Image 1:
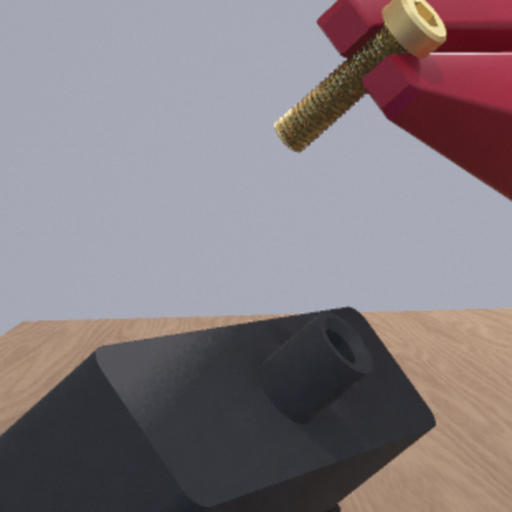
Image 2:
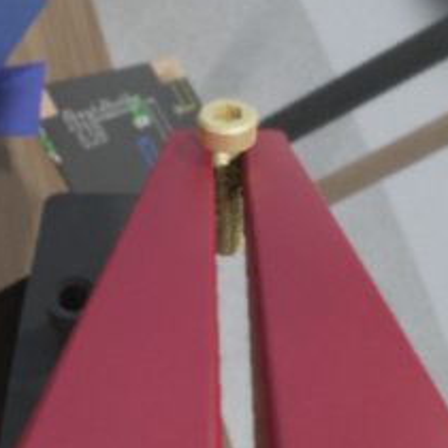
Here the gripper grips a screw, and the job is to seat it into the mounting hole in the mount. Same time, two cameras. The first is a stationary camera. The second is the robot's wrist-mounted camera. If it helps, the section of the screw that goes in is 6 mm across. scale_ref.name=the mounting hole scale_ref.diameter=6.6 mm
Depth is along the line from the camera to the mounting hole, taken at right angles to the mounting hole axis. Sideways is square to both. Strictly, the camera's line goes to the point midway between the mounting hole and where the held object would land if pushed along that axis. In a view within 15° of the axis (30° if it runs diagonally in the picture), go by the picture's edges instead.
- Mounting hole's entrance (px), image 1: (345, 342)
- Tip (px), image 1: (288, 137)
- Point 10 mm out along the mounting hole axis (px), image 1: (393, 302)
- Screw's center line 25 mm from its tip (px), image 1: (406, 31)
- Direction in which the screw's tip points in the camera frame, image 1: [-0.71, 0.56, 0.41]
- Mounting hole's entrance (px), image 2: (73, 294)
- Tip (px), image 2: (226, 245)
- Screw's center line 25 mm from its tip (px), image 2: (227, 133)
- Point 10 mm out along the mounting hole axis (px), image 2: (66, 261)
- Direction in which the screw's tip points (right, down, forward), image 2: [0.03, 0.78, 0.63]
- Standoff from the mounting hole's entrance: 12.5 mm
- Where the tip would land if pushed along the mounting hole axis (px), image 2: (224, 287)
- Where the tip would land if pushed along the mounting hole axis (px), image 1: (231, 189)

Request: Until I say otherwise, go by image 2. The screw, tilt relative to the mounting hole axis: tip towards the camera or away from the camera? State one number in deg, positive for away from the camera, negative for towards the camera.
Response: -4

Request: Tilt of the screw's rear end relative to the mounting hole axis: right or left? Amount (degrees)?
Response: Left, 1 deg

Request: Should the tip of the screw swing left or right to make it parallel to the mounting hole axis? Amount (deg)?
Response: Left, 1 deg
